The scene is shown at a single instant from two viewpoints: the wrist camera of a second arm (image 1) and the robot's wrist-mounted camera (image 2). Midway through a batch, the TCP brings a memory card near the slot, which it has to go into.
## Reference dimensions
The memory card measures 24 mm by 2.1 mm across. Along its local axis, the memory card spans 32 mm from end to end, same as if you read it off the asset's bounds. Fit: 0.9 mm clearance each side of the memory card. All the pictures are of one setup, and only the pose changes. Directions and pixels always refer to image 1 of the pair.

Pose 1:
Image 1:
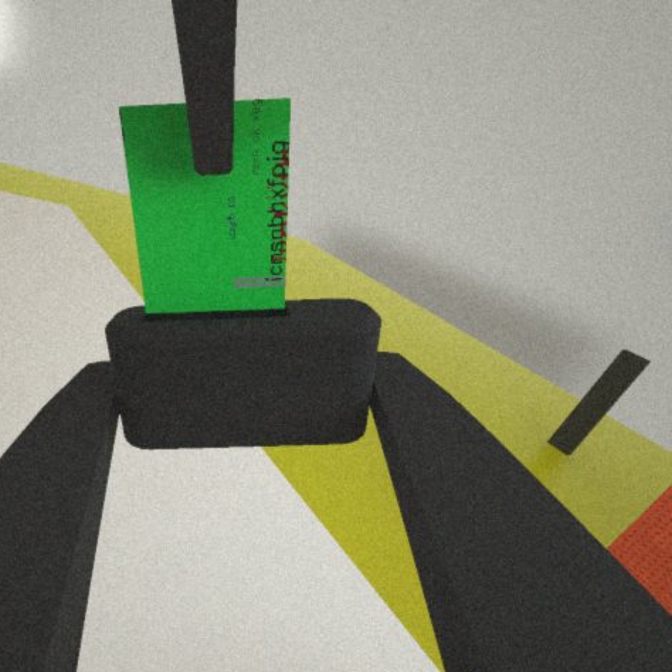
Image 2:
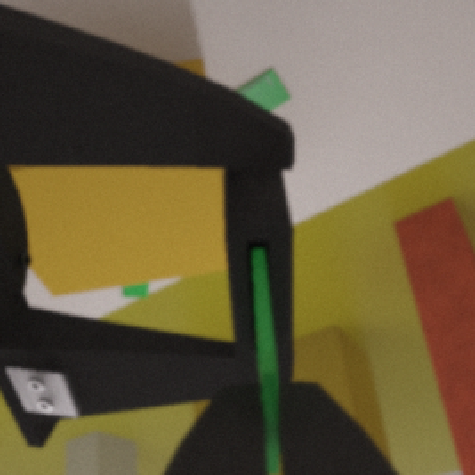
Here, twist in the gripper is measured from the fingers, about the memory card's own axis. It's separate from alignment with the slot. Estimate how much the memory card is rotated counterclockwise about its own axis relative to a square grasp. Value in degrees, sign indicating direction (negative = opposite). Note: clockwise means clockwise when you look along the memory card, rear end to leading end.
0
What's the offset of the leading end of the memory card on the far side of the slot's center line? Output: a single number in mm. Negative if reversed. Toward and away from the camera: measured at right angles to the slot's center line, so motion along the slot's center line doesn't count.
0.0
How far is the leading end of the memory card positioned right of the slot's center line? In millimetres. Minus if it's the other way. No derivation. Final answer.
0.0

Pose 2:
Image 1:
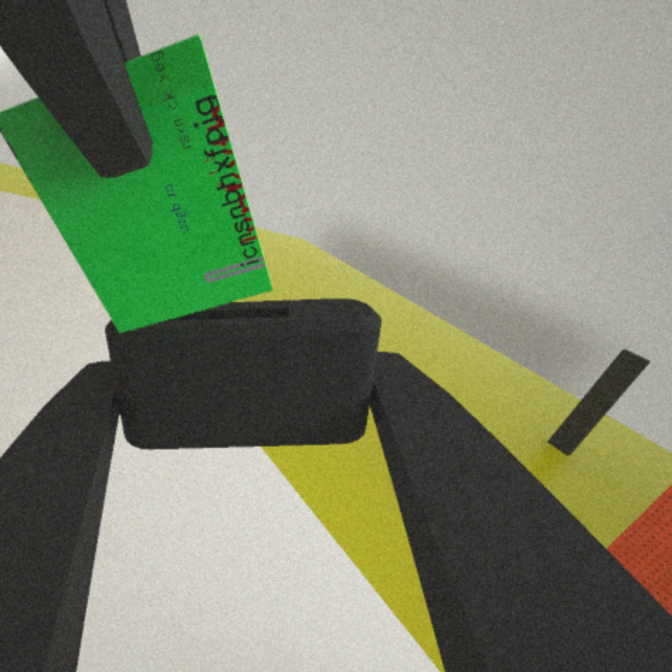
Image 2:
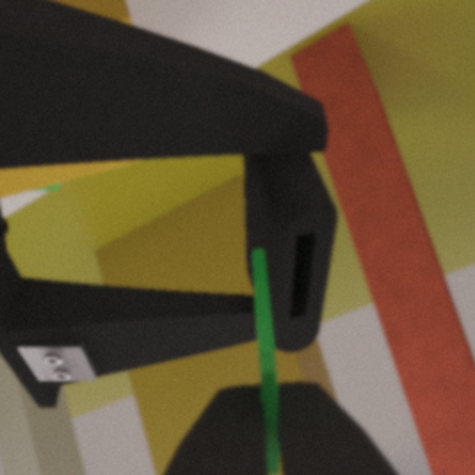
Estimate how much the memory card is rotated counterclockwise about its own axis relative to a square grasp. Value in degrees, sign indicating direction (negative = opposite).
0
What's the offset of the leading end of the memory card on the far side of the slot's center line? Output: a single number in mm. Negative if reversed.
-10.1
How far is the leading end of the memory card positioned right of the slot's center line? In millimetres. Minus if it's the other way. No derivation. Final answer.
-3.3

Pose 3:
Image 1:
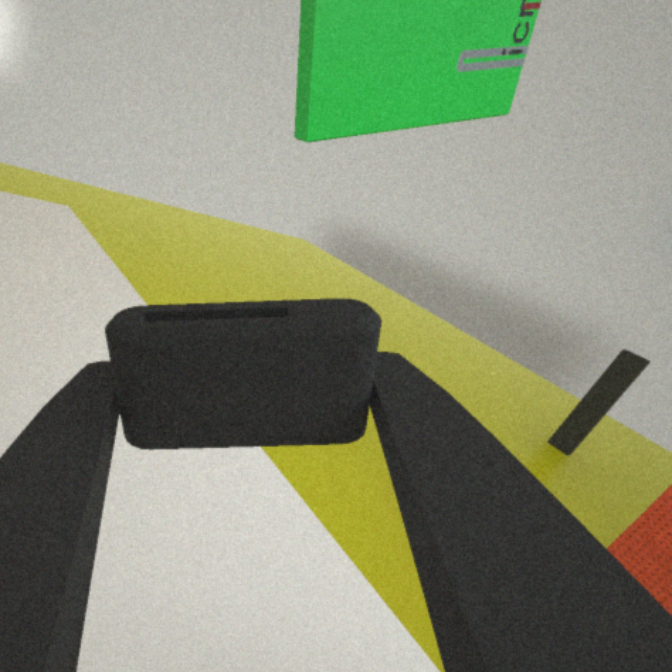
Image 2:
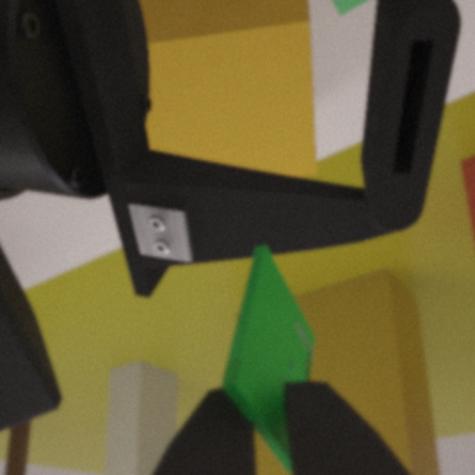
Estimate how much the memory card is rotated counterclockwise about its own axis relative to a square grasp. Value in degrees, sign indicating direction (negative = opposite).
23
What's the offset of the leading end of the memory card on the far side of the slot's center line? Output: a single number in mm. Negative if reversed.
-20.9
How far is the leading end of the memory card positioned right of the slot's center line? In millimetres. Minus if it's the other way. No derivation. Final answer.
23.1

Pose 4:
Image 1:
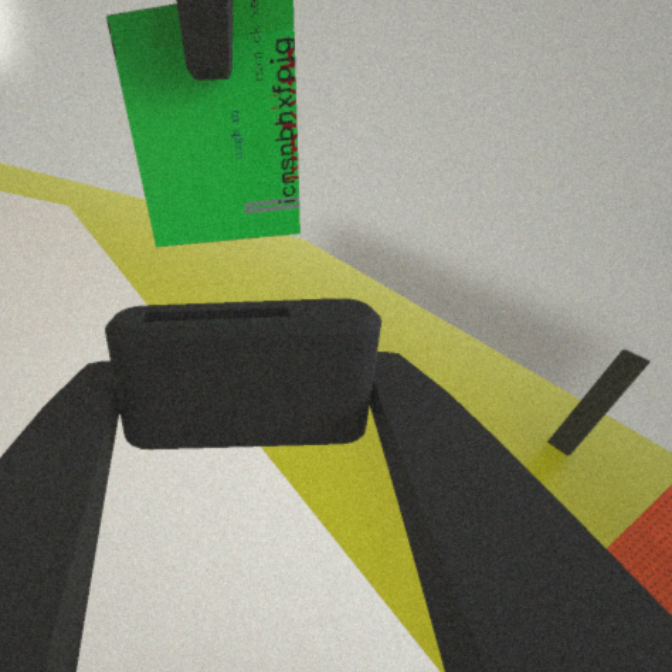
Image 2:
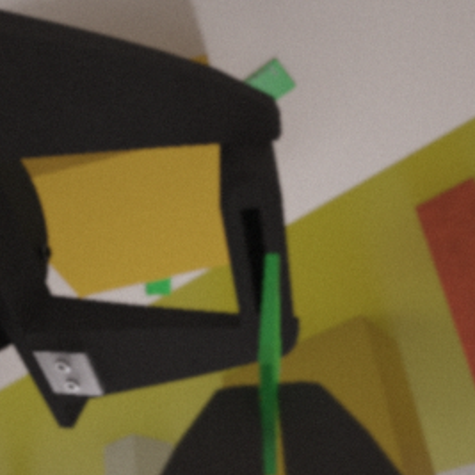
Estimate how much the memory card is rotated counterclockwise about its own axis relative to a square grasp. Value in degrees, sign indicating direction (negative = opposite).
0
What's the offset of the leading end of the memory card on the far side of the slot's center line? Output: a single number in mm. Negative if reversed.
2.2
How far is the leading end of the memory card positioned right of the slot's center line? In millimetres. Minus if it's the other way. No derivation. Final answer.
2.5

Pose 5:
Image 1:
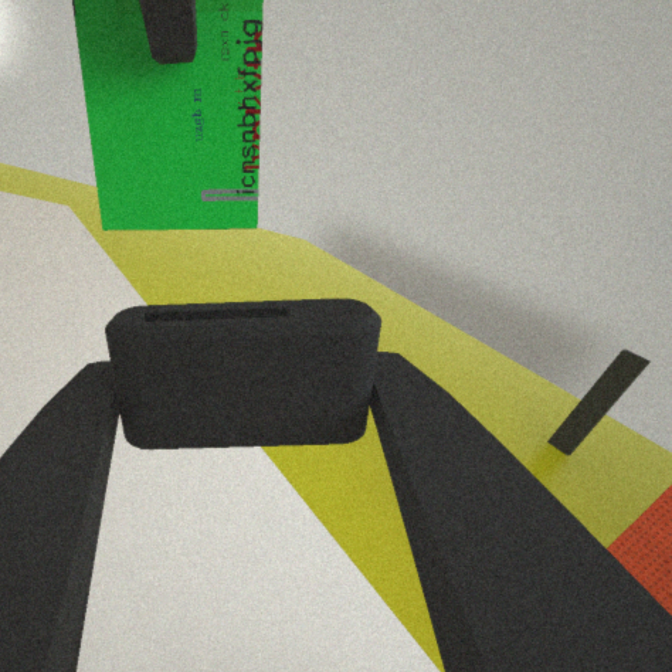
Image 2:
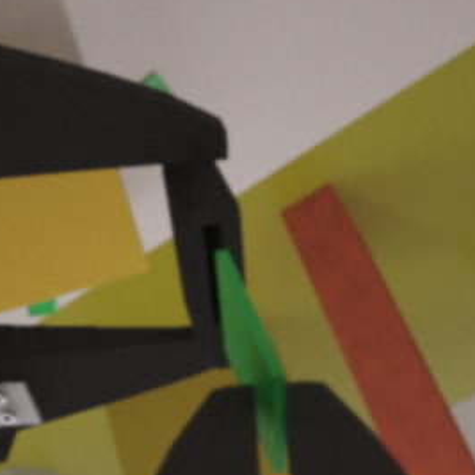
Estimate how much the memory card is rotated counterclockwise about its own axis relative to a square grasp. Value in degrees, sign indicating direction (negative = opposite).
0
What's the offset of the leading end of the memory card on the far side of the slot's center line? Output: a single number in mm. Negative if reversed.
-1.1
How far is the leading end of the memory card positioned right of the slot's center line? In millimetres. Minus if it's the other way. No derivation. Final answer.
-4.8
